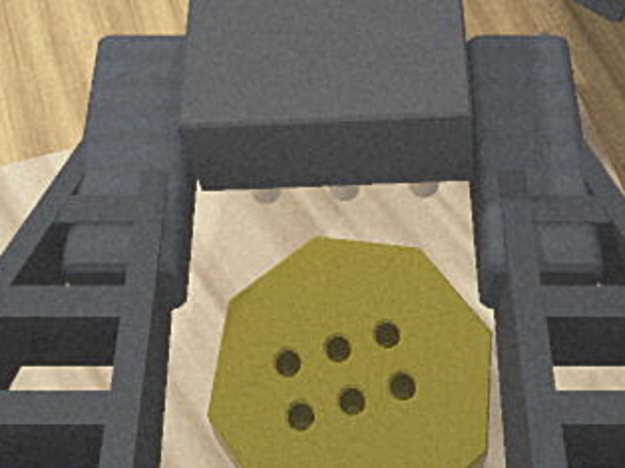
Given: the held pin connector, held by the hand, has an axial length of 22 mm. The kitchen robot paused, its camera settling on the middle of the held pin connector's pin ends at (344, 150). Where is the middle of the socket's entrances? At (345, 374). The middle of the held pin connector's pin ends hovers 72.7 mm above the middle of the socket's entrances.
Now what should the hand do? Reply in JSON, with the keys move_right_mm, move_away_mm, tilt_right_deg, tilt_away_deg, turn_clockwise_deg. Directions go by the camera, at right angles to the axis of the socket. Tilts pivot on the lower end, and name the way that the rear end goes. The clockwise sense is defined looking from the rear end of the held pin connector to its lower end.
{"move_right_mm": -0.8, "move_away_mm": 0.4, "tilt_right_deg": 4, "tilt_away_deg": 1, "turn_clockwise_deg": -15}
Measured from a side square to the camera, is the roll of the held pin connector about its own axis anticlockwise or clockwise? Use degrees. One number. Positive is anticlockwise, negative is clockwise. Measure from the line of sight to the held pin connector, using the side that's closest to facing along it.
-9
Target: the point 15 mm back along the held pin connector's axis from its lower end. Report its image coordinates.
(331, 77)
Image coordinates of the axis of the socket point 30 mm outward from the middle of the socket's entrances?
(342, 301)
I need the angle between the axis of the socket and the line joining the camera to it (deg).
17
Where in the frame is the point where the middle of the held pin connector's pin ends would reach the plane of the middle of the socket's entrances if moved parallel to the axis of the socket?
(350, 376)
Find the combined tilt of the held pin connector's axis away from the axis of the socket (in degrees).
4
